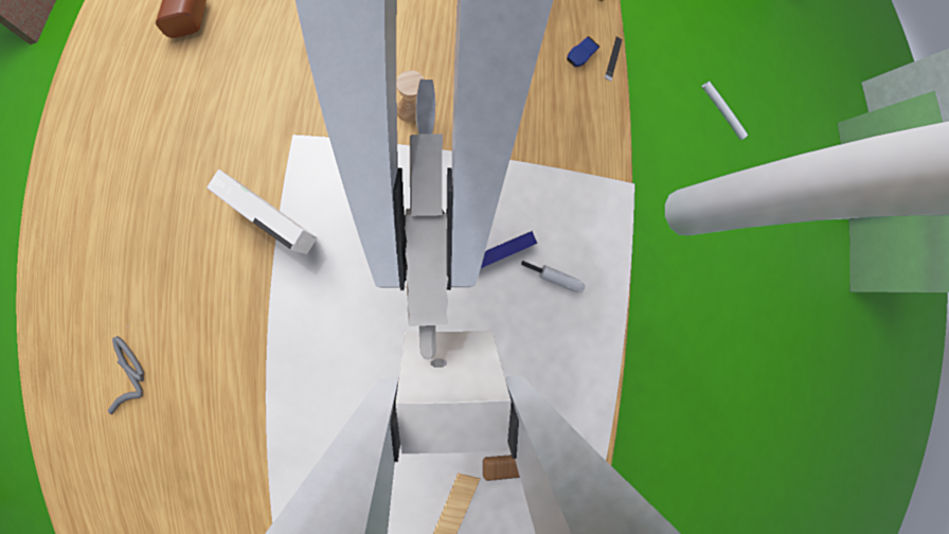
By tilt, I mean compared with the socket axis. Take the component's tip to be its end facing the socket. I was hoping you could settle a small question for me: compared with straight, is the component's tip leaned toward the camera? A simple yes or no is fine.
Yes
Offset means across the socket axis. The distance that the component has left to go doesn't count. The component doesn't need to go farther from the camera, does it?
Yes, it does.
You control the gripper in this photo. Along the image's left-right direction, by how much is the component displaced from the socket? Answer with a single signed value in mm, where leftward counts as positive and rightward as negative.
+3 mm
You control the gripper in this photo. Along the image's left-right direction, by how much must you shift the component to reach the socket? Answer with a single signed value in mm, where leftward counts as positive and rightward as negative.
-3 mm
